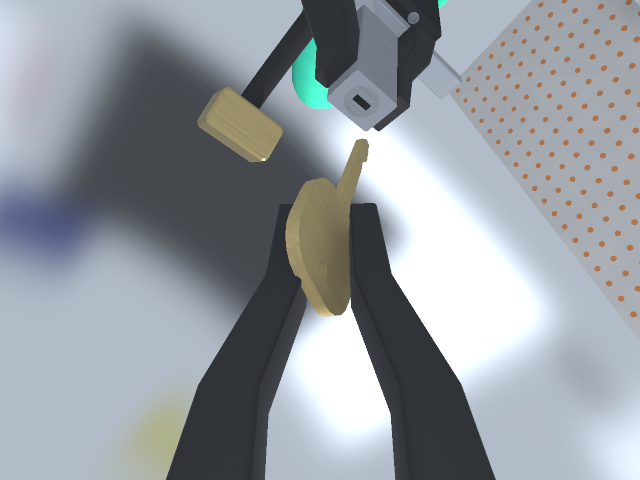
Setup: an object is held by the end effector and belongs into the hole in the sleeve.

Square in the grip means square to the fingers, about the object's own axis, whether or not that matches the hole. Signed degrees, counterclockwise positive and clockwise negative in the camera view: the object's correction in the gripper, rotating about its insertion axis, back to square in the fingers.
-22°
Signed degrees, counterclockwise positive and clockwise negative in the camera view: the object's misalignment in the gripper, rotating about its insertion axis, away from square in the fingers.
22°
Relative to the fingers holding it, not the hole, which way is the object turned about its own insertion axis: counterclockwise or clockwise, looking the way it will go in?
Counterclockwise
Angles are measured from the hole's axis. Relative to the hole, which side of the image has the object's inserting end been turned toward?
Right
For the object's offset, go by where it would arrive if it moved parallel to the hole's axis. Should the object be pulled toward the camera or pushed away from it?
pushed
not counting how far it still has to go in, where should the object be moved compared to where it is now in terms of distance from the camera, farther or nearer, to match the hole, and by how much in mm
farther, 3.9 mm
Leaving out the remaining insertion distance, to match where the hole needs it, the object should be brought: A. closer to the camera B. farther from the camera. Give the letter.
B
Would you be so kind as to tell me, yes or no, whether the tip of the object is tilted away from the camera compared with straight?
Yes
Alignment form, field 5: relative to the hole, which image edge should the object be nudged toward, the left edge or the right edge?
Left edge
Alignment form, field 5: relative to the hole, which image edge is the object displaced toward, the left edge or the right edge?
Right edge
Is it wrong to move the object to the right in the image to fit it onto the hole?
Yes
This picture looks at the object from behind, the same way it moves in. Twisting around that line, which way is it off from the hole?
Clockwise.
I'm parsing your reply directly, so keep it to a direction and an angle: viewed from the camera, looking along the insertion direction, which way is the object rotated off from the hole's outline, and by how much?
clockwise 25°
